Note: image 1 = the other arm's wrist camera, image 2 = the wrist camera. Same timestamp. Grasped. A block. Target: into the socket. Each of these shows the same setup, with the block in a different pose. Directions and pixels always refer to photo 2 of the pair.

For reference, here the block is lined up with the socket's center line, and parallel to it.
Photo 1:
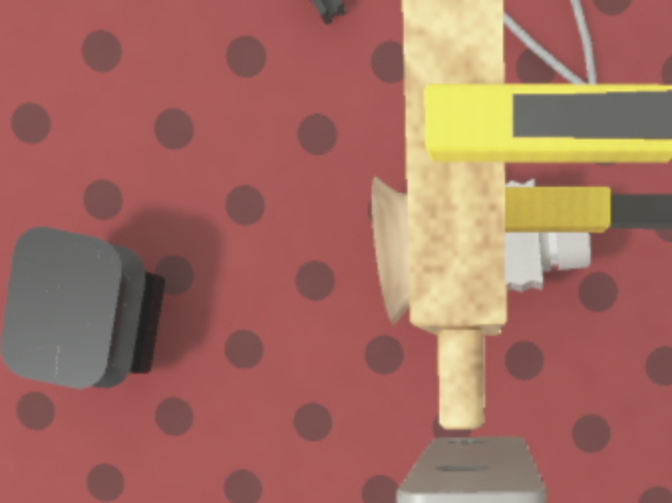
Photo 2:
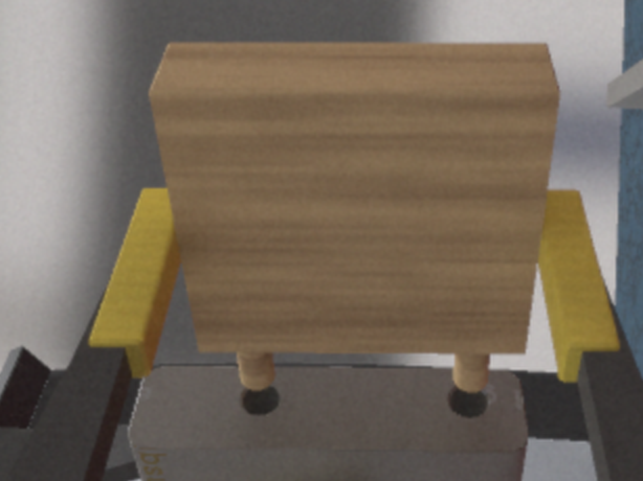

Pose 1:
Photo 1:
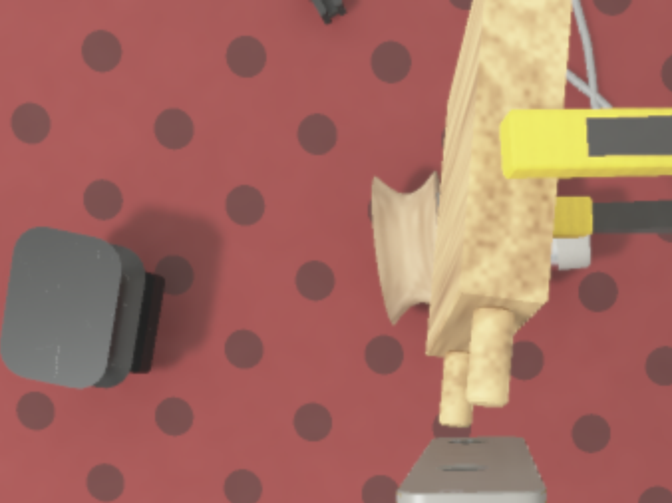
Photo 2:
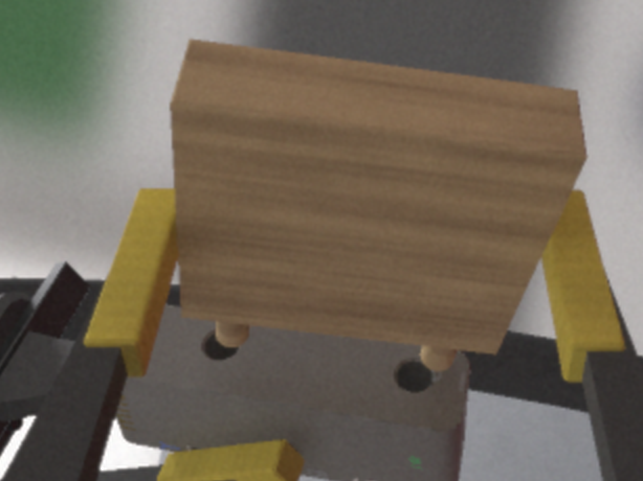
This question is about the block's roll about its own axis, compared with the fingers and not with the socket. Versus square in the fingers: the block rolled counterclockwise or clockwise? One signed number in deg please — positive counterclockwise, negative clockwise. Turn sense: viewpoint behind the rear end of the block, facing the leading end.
-2.3
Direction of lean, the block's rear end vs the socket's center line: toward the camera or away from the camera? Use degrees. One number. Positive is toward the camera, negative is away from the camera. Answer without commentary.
8.5
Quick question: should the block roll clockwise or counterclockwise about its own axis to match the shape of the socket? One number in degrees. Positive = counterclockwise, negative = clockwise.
-8.8
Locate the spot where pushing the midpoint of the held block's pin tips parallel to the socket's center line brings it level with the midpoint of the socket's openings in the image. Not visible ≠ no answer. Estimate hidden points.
(336, 364)

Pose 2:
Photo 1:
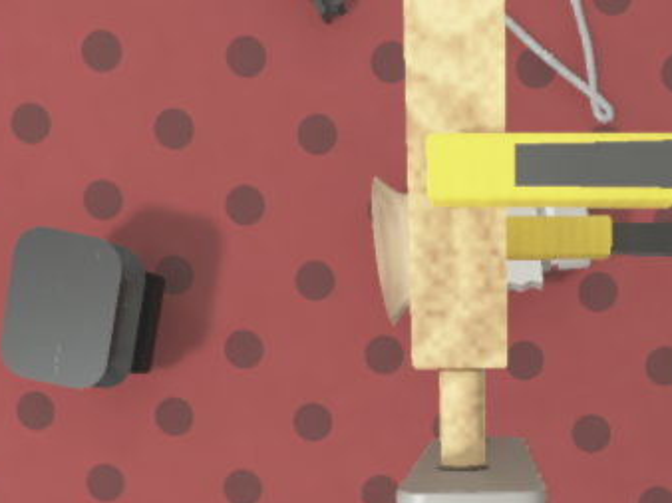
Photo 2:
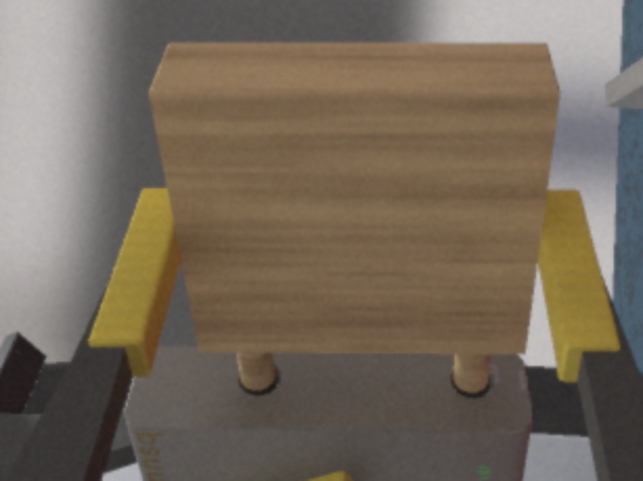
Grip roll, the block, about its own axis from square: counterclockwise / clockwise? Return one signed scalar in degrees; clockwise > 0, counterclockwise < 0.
0.0
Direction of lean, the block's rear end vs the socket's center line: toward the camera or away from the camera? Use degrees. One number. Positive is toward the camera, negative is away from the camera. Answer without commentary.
0.0
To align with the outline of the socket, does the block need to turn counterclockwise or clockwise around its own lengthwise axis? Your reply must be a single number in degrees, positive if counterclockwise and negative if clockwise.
0.0
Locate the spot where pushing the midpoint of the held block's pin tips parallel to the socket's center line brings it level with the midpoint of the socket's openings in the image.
(364, 379)

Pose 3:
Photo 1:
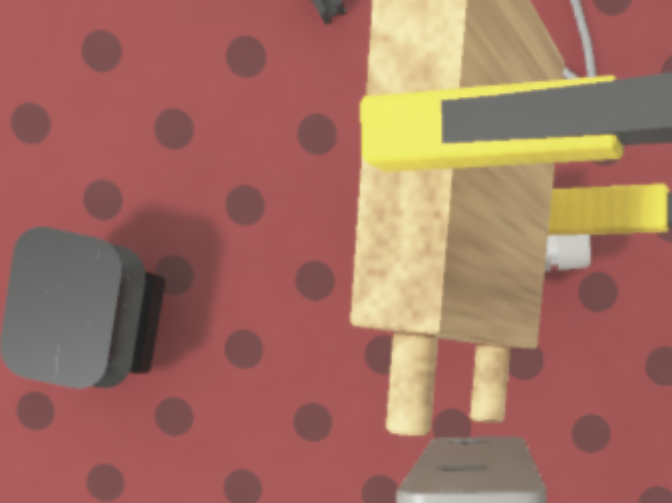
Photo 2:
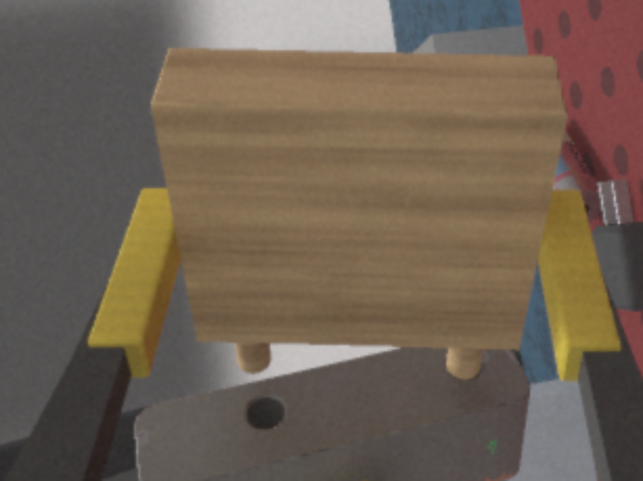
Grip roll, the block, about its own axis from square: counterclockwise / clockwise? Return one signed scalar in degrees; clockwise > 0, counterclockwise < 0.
0.1
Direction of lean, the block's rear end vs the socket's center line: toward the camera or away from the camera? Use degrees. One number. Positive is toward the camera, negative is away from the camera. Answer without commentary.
5.7
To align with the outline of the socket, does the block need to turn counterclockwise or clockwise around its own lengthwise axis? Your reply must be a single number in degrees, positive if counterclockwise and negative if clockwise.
17.0
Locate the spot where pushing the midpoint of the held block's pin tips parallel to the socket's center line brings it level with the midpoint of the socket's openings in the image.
(359, 379)

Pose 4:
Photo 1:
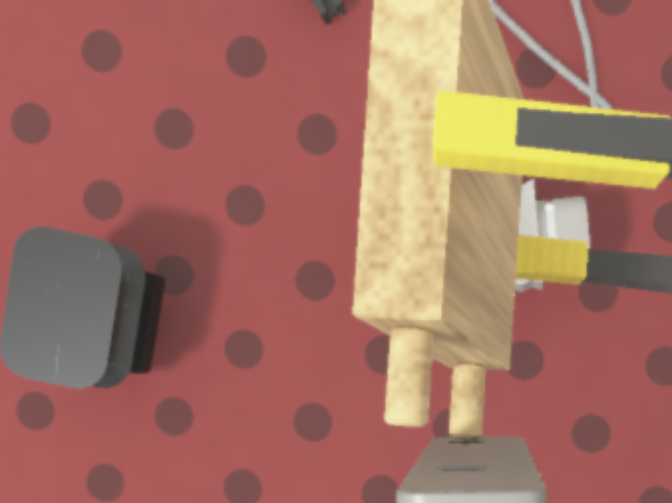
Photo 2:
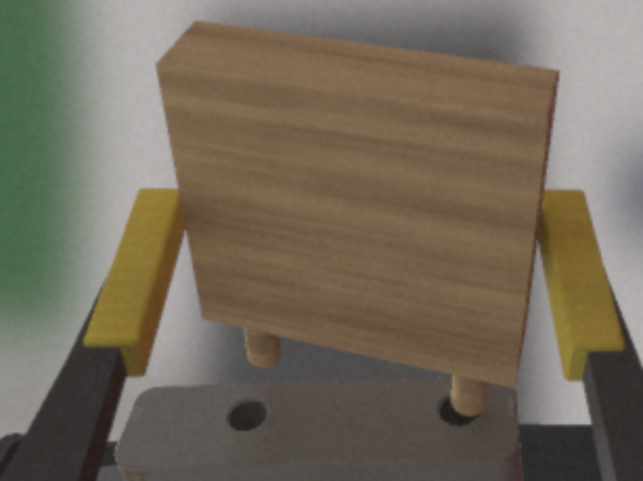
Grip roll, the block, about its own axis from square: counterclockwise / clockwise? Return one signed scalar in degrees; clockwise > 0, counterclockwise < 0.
14.9
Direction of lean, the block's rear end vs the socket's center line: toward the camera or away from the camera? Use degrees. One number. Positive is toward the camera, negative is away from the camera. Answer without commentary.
6.3
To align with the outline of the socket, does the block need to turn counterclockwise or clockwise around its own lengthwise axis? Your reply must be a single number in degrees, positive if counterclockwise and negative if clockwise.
11.6
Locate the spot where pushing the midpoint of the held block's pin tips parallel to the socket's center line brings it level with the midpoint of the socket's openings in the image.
(366, 391)
